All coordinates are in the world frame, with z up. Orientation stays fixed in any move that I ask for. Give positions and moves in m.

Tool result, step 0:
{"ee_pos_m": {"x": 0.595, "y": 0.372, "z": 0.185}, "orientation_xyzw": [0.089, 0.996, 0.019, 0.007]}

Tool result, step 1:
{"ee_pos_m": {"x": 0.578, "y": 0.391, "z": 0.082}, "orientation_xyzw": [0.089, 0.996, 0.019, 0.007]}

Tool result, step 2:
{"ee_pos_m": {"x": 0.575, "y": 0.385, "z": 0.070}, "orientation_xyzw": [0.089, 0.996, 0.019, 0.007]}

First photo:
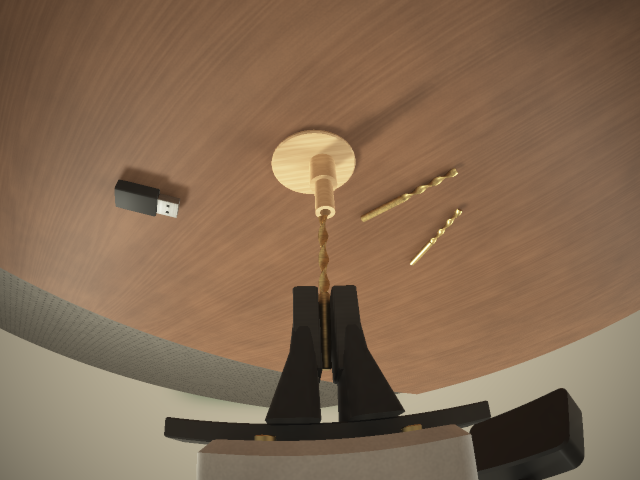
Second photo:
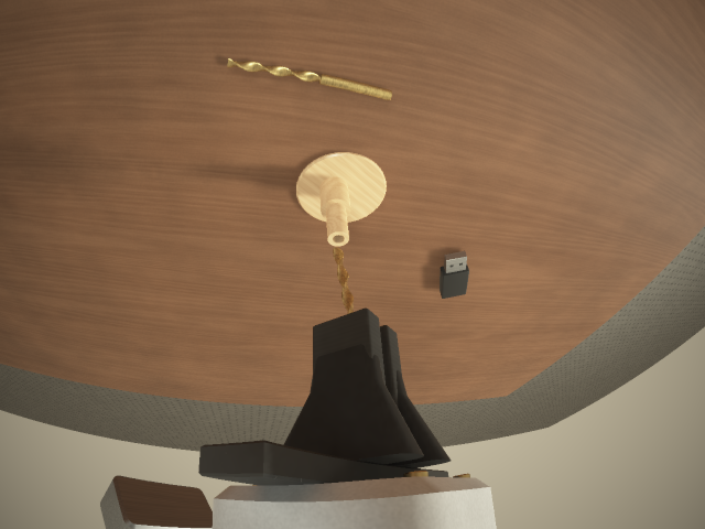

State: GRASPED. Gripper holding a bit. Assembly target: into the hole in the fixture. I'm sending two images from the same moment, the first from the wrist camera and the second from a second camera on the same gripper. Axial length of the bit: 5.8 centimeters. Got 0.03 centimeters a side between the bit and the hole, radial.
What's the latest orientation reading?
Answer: [0.089, 0.996, 0.019, 0.007]
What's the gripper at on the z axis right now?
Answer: 0.070
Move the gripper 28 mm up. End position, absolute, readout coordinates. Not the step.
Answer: {"x": 0.575, "y": 0.385, "z": 0.098}
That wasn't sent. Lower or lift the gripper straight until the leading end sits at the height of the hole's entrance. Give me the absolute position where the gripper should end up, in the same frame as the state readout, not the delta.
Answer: {"x": 0.575, "y": 0.385, "z": 0.067}
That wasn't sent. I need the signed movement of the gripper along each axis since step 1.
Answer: {"x": -0.003, "y": -0.006, "z": -0.012}
